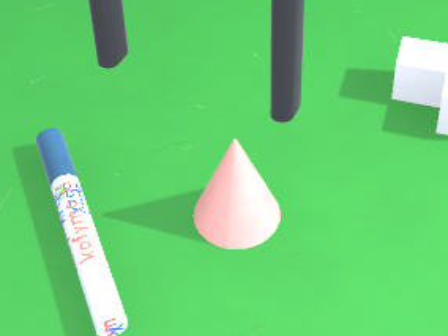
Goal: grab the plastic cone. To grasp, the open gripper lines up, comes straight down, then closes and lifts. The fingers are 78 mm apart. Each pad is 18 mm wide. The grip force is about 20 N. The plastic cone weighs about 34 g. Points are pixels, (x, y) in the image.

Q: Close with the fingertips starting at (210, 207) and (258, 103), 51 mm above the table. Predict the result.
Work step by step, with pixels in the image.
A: Way in: clear.
The fingers overlap it by 8 mm from their tips.
Width at the pads: 6 mm
Once gripped, the pads press on it about 20° from head-on.
Weight: about 34 g
Center of mass: (236, 196), 0 mm horizontally from the middle of where it's gripped
The pads can hold that.
Answer: It's held firmly, and lifts cleanly.
